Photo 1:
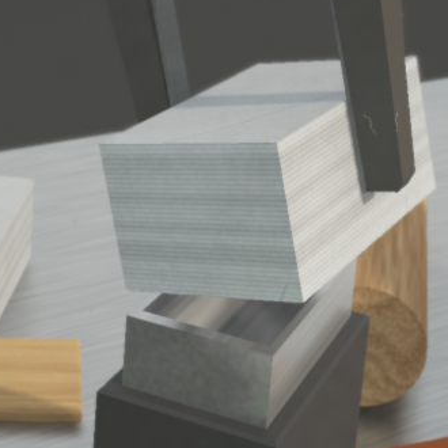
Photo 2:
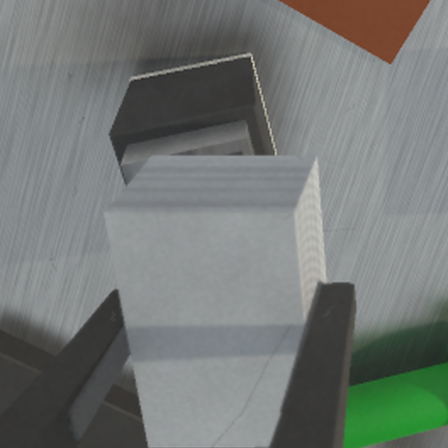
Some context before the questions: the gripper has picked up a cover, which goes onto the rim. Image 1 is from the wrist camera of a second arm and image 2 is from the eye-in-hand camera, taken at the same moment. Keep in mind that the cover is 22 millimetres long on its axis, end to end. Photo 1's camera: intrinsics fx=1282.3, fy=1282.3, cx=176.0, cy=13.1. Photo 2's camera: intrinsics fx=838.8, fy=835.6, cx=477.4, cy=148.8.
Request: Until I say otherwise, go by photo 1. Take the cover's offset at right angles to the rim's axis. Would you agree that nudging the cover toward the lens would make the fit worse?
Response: Yes

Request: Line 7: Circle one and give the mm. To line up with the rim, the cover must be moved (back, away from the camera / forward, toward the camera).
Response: Back, away from the camera, 3.7 mm

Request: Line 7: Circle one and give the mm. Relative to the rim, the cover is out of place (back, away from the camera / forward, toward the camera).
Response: Forward, toward the camera, 3.7 mm

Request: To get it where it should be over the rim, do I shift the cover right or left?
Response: left

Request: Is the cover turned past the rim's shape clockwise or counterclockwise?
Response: clockwise

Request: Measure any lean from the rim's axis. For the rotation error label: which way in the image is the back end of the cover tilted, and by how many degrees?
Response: Left, 14°

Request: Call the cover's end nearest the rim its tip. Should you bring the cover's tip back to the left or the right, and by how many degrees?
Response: The left, 14°

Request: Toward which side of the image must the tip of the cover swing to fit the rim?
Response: Left

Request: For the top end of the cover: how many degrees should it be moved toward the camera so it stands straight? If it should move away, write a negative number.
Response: +4°
